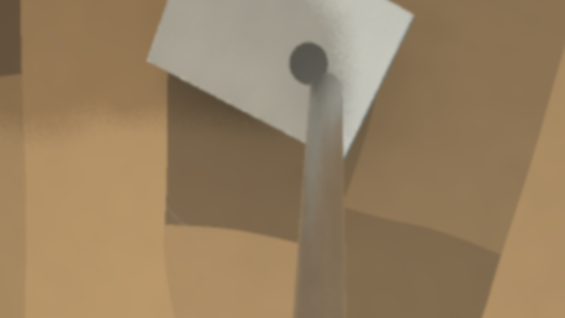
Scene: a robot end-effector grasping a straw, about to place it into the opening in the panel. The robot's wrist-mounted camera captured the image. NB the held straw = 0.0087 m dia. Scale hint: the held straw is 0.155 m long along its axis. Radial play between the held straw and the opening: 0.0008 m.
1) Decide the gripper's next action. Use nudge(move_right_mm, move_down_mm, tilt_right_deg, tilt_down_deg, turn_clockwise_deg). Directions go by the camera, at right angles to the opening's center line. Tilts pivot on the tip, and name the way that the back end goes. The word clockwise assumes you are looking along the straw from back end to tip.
nudge(-4.6, -6.2, 1, -19, 0)
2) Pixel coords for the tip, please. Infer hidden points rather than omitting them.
(326, 89)
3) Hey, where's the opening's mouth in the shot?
(308, 63)
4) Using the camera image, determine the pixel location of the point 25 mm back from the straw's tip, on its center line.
(324, 131)
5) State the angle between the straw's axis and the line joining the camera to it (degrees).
21.2
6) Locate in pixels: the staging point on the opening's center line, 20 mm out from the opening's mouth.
(307, 63)
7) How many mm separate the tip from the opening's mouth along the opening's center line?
Unclear when looking along the axis: roughly 0 to 9 mm. A side view would settle it.
